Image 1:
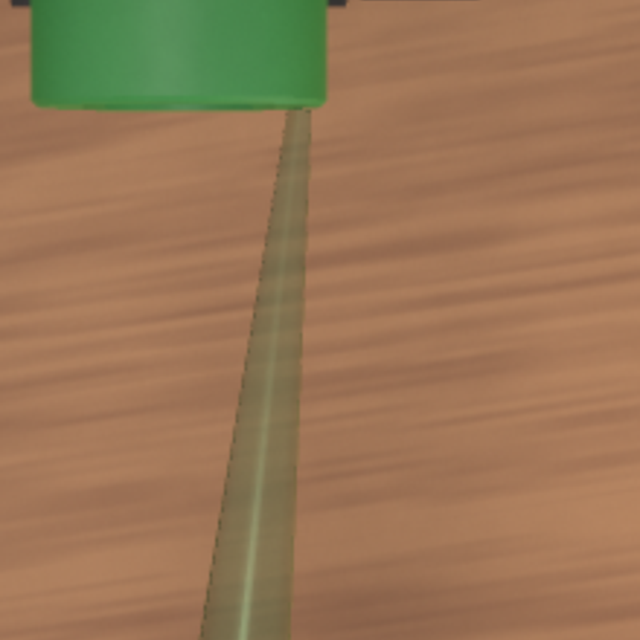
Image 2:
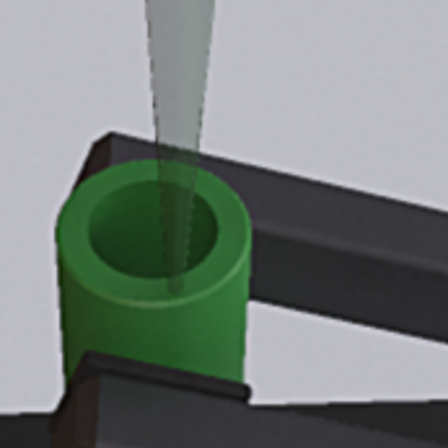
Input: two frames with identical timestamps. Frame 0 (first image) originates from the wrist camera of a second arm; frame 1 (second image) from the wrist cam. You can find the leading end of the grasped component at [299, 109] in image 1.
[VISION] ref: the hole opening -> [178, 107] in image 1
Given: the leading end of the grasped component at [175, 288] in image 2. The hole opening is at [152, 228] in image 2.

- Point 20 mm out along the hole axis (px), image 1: [179, 400]
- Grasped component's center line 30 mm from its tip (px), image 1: [253, 552]
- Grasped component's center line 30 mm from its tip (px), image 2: [179, 51]
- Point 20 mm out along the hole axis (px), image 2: [152, 90]
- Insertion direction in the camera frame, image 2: [0.00, 0.69, 0.72]
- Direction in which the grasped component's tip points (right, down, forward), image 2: [-0.01, 0.76, 0.65]
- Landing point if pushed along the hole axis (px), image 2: [175, 290]
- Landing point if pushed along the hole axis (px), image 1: [299, 106]
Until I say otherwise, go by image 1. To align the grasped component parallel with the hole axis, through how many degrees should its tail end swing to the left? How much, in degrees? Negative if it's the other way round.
-6
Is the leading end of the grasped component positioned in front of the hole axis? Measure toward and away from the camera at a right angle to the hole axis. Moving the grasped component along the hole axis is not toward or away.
Yes
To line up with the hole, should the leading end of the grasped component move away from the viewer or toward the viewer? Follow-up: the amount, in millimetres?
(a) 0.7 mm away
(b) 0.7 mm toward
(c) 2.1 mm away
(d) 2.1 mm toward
c
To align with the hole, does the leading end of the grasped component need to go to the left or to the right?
Left
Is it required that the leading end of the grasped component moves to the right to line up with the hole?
No
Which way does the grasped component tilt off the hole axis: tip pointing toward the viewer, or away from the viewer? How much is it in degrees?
Away, 1°
